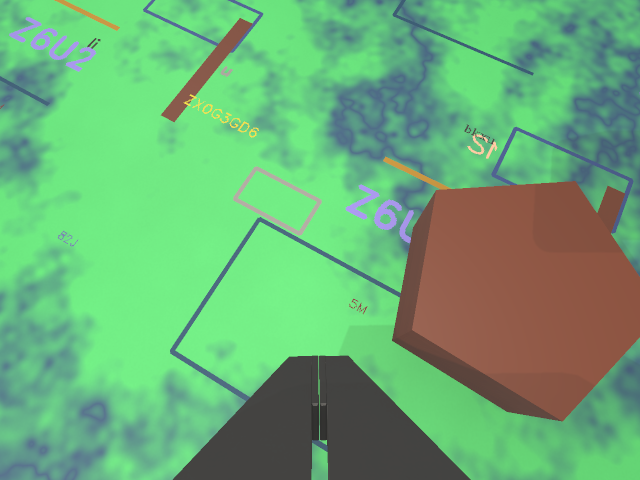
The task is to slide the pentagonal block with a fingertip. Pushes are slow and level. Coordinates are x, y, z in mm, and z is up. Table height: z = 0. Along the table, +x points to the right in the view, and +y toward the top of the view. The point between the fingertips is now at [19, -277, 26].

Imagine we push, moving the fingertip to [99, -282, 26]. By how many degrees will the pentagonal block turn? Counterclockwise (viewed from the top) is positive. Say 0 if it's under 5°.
24

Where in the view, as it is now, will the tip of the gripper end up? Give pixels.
[580, 387]

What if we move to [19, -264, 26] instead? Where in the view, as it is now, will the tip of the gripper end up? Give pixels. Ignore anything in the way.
[318, 326]

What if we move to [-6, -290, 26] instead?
[232, 415]

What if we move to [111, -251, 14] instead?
[576, 294]

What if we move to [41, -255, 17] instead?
[380, 303]

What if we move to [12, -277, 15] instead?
[297, 372]
